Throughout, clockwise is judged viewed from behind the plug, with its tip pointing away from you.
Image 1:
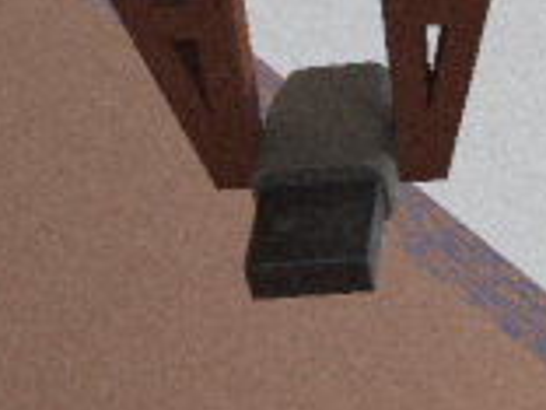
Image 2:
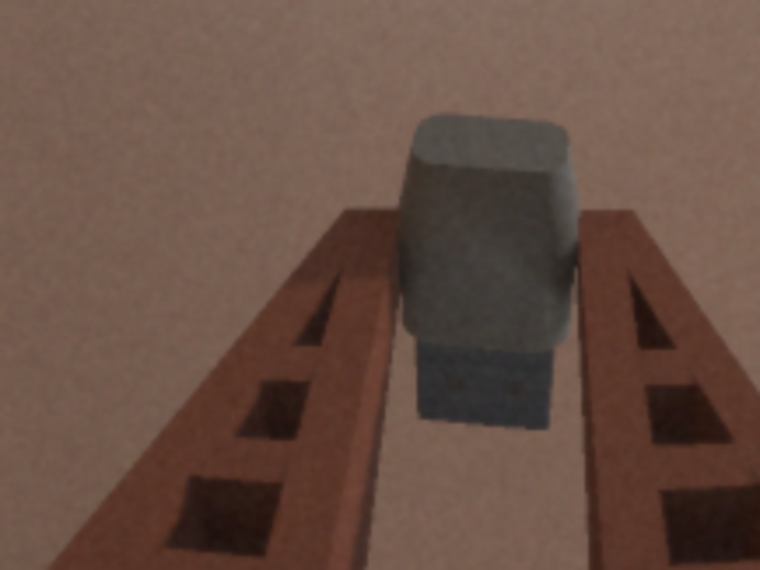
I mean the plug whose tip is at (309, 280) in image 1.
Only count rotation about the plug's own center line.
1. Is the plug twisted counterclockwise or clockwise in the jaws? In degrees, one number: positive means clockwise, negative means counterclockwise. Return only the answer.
+4.4
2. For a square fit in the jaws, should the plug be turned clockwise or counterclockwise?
counterclockwise
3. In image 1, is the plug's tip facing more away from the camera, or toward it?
toward
